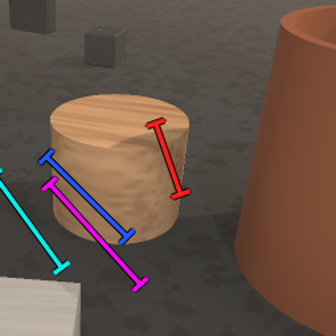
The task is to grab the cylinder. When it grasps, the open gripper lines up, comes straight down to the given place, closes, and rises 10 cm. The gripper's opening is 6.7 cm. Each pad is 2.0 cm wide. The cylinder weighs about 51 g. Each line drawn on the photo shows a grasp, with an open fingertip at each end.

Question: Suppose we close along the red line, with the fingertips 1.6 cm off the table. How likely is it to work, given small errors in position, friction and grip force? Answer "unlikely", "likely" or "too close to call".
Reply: unlikely
